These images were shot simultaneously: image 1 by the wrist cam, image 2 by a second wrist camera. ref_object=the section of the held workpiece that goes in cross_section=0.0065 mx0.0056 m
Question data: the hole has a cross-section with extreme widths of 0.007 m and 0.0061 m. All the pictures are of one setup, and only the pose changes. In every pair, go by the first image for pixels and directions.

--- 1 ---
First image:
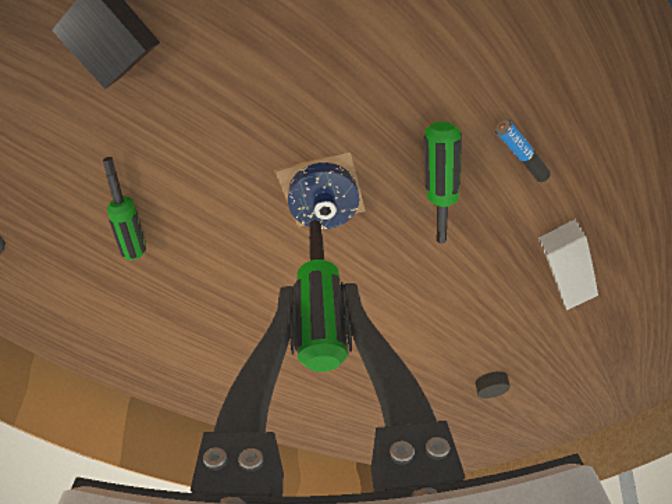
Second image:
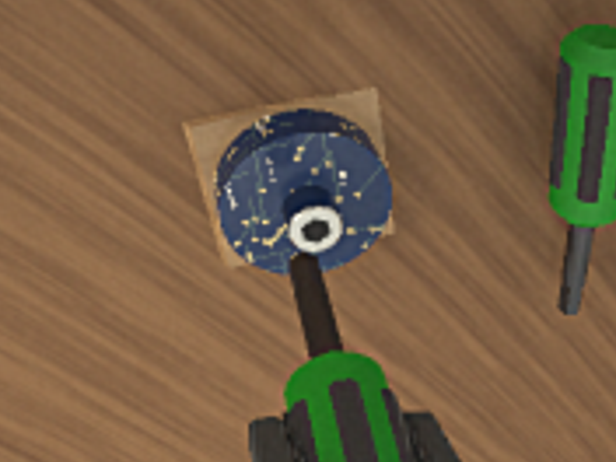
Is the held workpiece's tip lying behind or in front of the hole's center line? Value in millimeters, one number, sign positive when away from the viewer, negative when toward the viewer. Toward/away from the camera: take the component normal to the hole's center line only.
-2.9
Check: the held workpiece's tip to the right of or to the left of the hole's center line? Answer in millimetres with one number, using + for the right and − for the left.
-5.6
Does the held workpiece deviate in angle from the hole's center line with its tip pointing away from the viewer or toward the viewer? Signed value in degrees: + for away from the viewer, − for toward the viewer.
-0.4
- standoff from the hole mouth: 14.1 mm

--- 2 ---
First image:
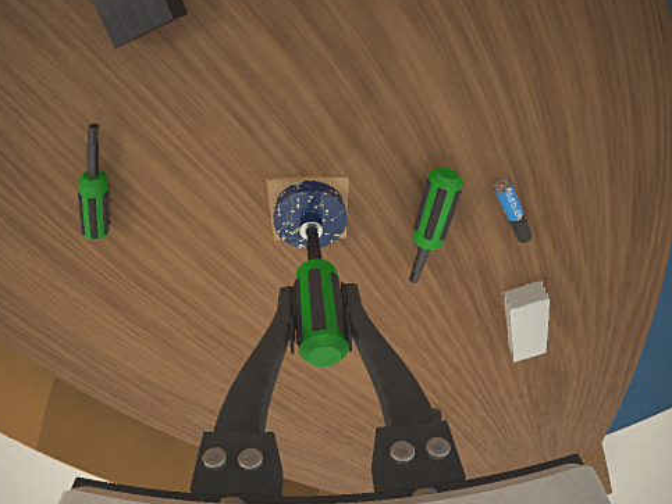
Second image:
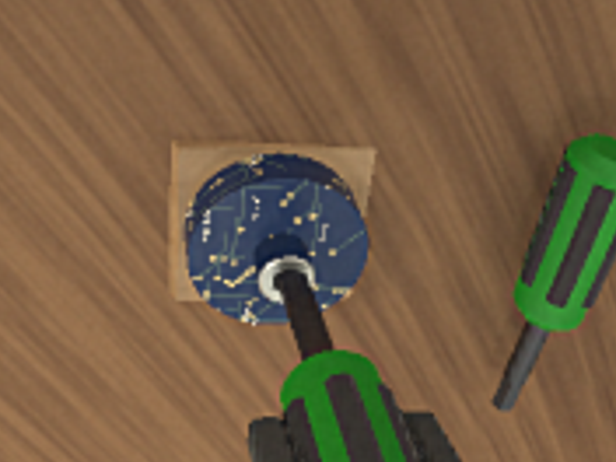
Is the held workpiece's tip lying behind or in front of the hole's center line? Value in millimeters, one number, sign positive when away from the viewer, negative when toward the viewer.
-1.9
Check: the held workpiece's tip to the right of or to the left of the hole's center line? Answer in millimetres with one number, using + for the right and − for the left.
+0.5
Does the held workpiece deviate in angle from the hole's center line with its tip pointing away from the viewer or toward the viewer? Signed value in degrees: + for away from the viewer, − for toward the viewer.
+5.1
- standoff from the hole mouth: 1.9 mm

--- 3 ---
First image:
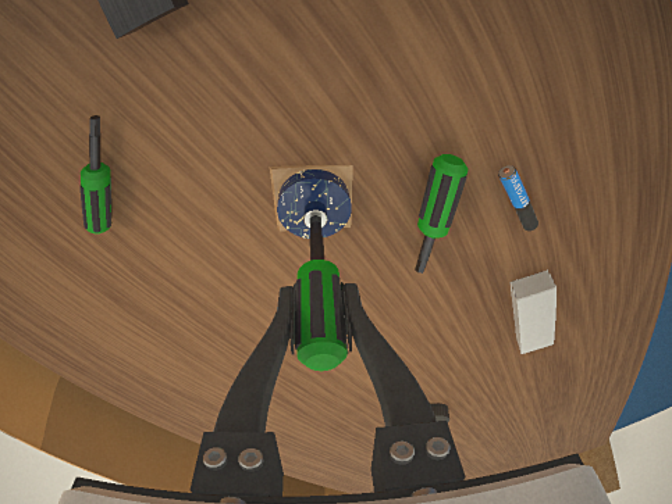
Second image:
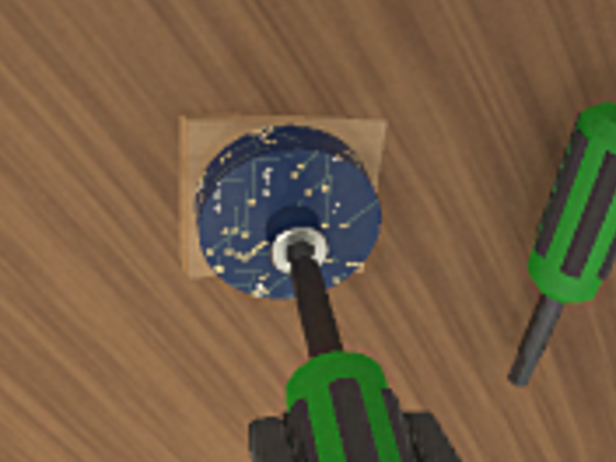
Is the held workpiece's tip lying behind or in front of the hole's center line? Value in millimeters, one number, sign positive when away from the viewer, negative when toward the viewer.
0.0
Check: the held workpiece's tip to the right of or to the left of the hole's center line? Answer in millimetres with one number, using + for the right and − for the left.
0.0
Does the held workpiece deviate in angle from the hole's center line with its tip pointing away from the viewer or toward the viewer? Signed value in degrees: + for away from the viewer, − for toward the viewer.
0.0
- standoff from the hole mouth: 4.2 mm

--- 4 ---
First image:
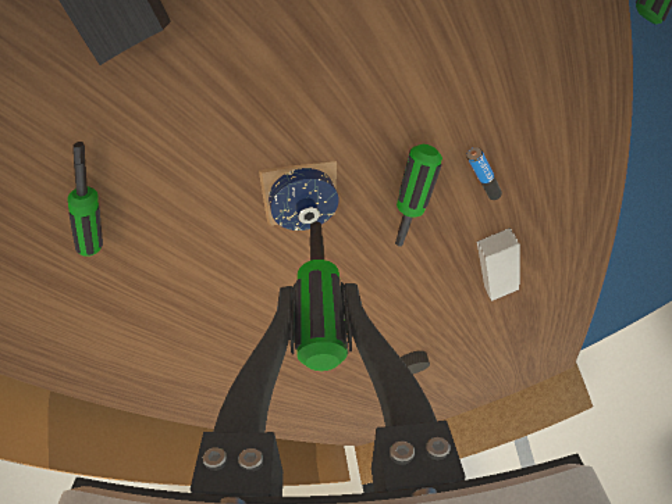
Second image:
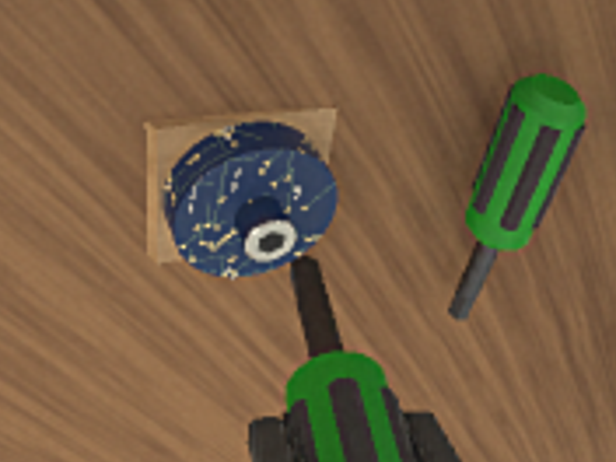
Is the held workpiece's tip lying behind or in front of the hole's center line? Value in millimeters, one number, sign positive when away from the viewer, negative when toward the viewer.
-9.7
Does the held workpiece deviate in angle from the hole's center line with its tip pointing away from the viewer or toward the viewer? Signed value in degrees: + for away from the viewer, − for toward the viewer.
+9.8
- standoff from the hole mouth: 17.2 mm

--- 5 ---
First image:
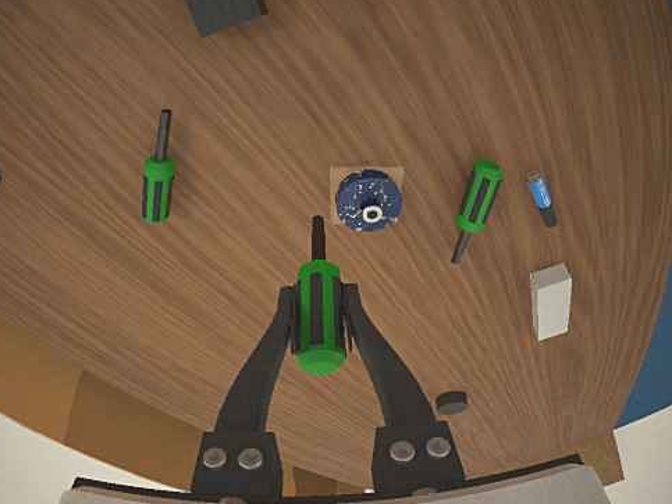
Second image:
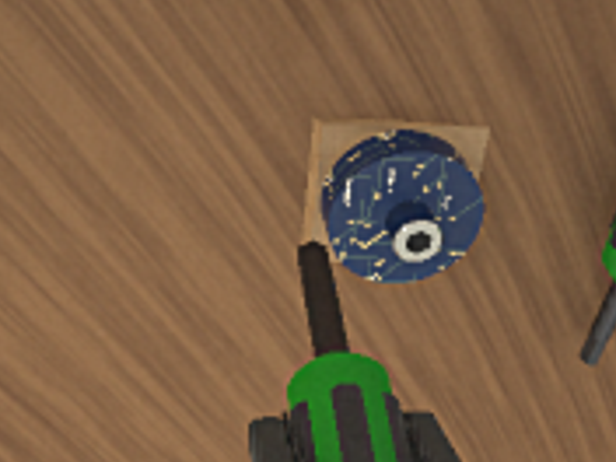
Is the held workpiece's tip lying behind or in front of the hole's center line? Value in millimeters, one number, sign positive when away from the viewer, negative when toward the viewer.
-19.8
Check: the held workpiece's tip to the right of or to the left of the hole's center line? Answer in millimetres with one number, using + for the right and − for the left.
-28.6
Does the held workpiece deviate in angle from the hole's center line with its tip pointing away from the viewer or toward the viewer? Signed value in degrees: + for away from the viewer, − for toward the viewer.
-5.5
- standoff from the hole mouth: 22.8 mm

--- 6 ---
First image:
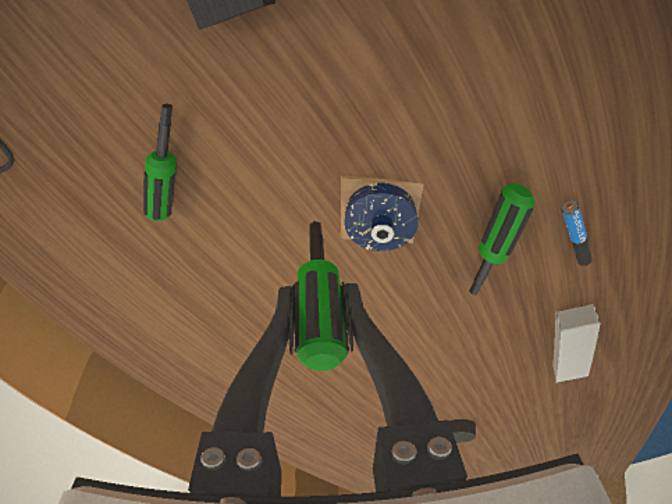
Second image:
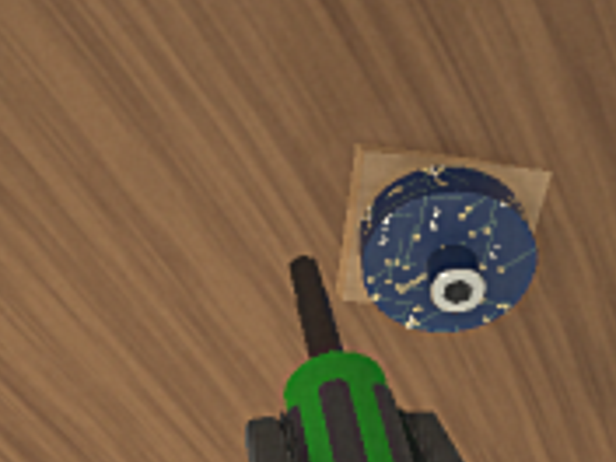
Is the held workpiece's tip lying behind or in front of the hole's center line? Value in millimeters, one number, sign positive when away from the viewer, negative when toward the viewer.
-5.0
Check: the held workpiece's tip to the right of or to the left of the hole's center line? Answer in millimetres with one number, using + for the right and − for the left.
-33.8
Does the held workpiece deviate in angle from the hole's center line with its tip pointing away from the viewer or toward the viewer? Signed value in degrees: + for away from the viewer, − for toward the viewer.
+0.6
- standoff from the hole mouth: 2.7 mm
